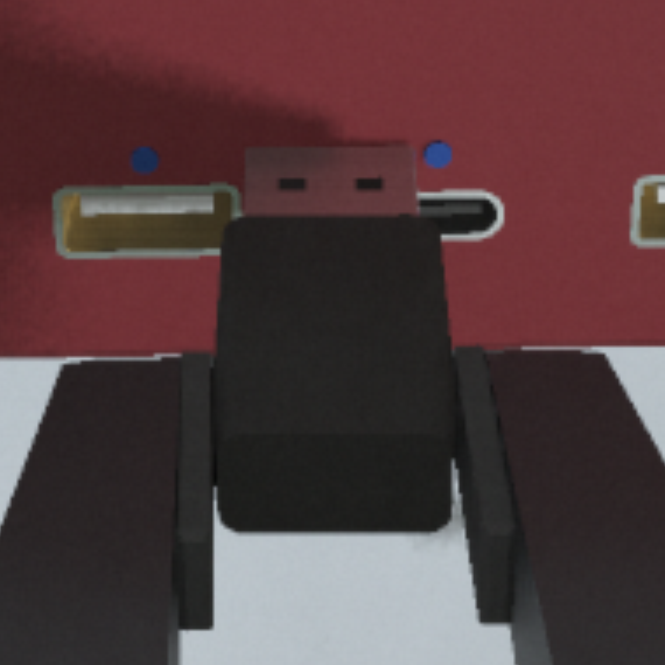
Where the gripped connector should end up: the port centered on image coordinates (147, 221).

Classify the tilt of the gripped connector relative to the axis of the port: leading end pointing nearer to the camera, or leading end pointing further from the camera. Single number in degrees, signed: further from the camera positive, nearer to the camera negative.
-0.1

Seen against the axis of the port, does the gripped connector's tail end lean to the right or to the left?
left

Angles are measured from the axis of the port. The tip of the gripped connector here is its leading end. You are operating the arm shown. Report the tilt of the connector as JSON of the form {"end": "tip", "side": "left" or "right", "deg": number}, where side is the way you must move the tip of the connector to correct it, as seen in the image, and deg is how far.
{"end": "tip", "side": "left", "deg": 1.7}

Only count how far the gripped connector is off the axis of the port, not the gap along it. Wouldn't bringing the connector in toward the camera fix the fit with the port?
No

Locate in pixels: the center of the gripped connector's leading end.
x=329, y=172

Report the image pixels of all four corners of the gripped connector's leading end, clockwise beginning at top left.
x=245, y=145, x=414, y=144, x=413, y=199, x=246, y=199

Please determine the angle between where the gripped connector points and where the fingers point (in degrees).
2.5 degrees

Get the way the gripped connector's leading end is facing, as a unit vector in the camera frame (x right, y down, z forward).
[0.02, -0.49, 0.87]

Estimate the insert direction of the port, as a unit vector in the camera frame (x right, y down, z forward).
[-0.01, -0.49, 0.87]

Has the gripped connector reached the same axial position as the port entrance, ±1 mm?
yes

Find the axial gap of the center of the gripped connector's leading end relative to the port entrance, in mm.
0 mm

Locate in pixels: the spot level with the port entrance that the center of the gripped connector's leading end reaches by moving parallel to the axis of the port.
x=329, y=170

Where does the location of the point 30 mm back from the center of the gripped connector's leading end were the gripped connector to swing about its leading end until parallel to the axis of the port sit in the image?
x=348, y=416
